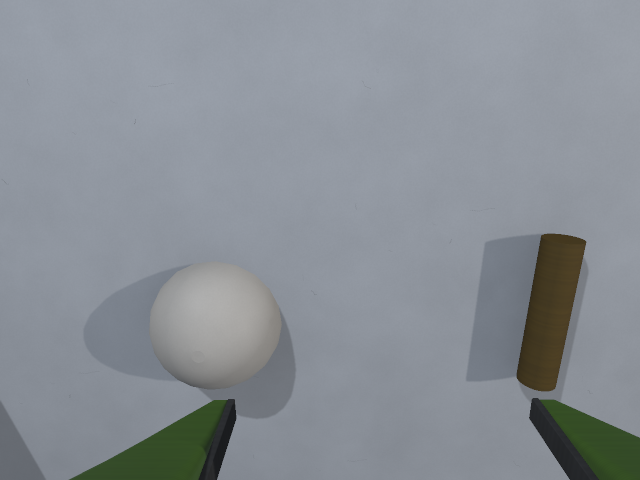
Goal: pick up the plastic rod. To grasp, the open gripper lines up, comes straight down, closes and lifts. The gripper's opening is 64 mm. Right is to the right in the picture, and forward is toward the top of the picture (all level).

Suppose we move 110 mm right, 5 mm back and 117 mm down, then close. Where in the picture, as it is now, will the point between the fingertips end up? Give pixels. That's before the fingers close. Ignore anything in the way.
(579, 260)

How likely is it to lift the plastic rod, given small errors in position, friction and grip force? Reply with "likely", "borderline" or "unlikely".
borderline

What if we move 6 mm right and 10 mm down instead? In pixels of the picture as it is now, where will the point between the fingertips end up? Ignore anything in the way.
(402, 379)

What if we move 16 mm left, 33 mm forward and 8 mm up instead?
(302, 282)

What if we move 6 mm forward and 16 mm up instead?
(393, 439)

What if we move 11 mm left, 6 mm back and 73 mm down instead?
(330, 296)

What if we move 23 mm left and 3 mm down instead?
(276, 398)

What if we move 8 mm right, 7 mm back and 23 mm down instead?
(401, 374)
